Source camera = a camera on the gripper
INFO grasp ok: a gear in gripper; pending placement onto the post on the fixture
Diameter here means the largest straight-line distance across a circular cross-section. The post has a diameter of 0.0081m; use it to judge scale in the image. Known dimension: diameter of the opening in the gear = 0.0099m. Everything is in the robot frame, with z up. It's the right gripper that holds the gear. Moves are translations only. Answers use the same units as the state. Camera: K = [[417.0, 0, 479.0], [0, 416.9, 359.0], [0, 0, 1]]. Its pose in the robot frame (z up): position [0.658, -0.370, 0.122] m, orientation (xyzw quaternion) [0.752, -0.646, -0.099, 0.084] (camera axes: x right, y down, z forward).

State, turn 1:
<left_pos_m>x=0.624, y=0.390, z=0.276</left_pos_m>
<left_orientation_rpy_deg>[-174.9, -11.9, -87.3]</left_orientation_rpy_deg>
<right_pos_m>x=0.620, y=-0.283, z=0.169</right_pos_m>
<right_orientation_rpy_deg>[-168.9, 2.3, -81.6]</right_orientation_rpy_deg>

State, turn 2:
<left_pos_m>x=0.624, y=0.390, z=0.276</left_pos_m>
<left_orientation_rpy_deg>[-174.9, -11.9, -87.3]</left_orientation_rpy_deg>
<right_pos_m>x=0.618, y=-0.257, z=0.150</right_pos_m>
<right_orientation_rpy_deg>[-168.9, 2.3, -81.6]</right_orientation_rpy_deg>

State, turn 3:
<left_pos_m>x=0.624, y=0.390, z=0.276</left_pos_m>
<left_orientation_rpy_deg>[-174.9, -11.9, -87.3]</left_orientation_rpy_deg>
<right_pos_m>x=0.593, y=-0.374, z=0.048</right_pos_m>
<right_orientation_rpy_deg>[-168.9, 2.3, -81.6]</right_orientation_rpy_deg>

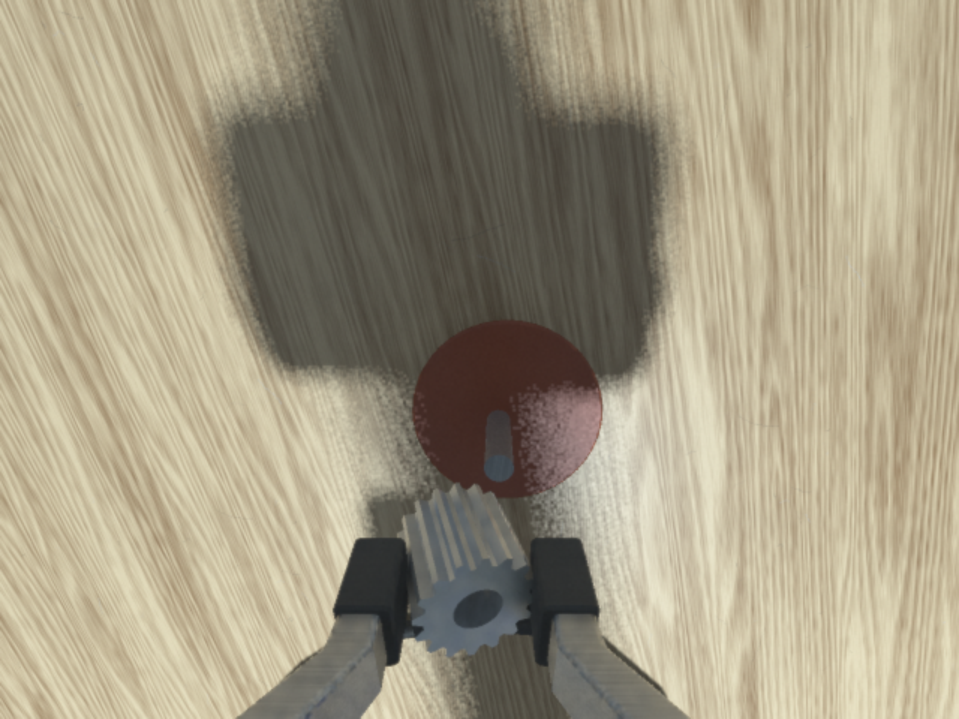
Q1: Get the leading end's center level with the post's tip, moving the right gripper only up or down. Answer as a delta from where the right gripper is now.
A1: x=0.000, y=0.000, z=-0.018
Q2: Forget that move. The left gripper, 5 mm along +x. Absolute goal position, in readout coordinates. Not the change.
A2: x=0.629, y=0.390, z=0.276
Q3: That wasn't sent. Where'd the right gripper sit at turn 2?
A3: x=0.618, y=-0.257, z=0.150
